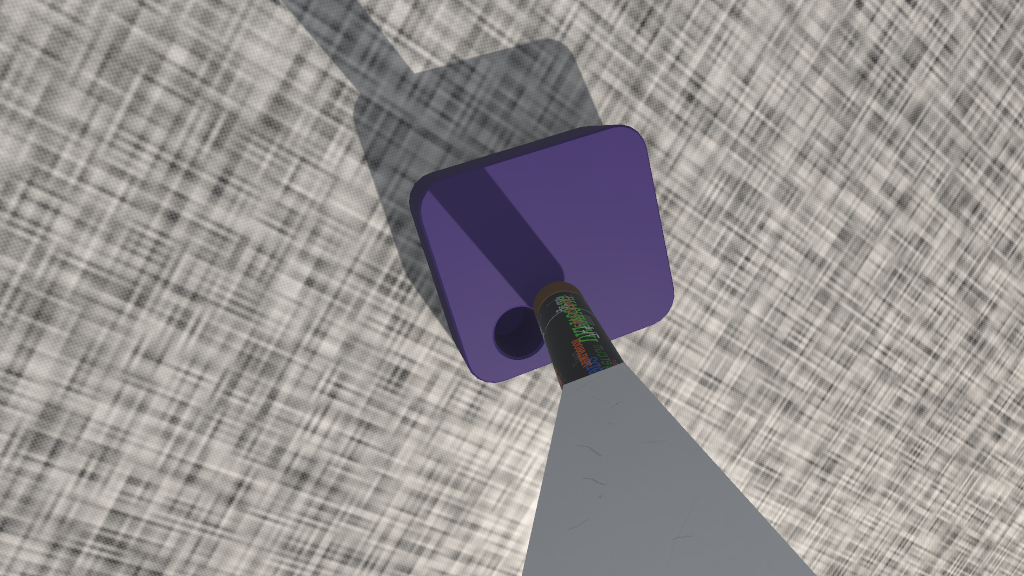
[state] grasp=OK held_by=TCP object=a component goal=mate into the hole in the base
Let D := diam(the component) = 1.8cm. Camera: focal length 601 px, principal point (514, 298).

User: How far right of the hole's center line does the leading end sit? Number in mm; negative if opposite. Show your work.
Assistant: Leading end at (558, 304), hole at (520, 332)
Gap along the axis ≈ 5.3 mm
Pushed straight in, it lands at (553, 301)
Its miss has a component of 32.9 px right
Scale that way ≈ 2.63 px/mm
Offset = 32.9 / 2.63 = 12.5 mm
=> 12.5
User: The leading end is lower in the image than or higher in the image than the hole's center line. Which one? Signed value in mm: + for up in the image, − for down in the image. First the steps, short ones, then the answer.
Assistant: Leading end at (558, 304), hole at (520, 332)
Gap along the axis ≈ 5.3 mm
Pushed straight in, it lands at (553, 301)
Its miss has a component of 29.0 px up in the image
Scale that way ≈ 2.63 px/mm
Offset = 29.0 / 2.63 = 11.0 mm
=> 11.0
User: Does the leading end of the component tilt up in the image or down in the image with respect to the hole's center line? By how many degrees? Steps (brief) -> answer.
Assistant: Leading end at (558, 304)
50 mm back along its center line: (586, 363)
If it were straight, that would be at (618, 351)
The difference has a component of 10.5 px down in the image
At about 3.39 px/mm, that's 10.5 / 3.39 = 3.1 mm
Its back end leans asin(3.1 / 50) = 4° that way, so its leading end points up in the image
=> Up, 4°
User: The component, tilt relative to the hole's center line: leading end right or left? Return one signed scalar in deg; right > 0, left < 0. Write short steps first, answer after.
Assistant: Leading end at (558, 304)
50 mm back along its center line: (586, 363)
If it were straight, that would be at (618, 351)
The difference has a component of 30.3 px left
At about 3.34 px/mm, that's 30.3 / 3.34 = 9.1 mm
Its back end leans asin(9.1 / 50) = 10° that way, so its leading end points right
=> 10
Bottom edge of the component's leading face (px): (557, 325)
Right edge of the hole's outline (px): (545, 330)
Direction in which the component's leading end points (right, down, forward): [-0.09, -0.32, 0.94]
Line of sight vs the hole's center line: 24°
